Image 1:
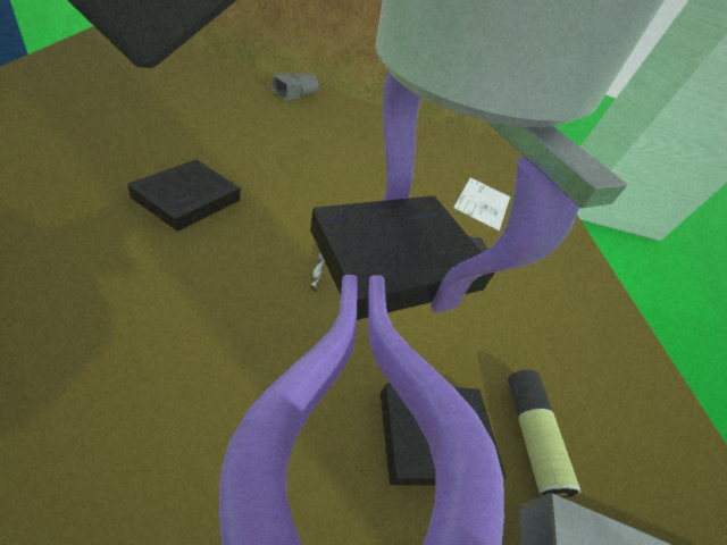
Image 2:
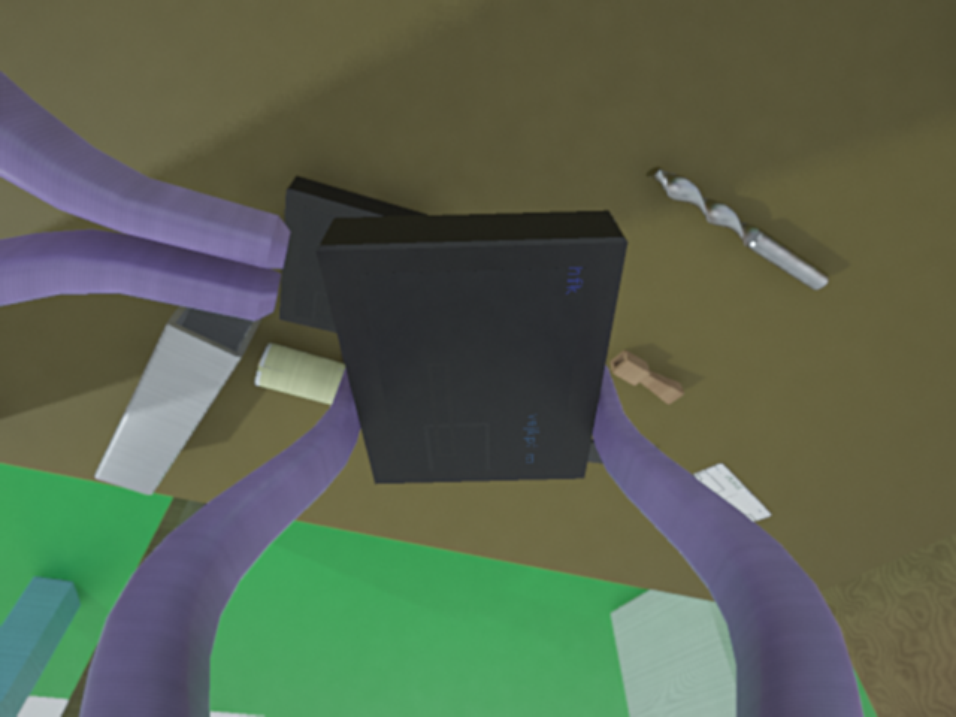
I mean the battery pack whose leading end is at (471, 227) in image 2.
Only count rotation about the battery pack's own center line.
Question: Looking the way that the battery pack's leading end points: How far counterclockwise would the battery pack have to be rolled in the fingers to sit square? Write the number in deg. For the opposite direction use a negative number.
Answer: +1
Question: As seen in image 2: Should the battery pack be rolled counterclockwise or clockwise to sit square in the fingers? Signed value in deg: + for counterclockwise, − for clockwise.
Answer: -1
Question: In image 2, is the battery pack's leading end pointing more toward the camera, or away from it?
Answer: toward
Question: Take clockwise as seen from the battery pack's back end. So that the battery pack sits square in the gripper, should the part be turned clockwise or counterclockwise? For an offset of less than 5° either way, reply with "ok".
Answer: ok
